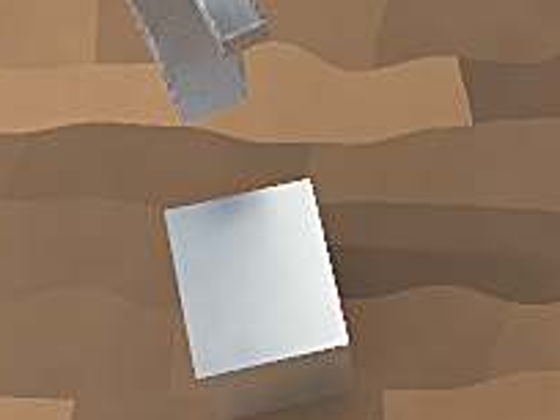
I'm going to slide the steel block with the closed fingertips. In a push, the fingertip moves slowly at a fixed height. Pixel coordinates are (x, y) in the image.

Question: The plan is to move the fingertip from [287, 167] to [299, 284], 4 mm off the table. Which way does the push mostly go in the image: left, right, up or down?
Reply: down

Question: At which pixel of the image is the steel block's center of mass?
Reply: [264, 305]

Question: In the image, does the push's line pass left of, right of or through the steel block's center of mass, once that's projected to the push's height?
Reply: Right of it

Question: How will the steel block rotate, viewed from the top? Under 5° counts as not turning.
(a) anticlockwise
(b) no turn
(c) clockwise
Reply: c
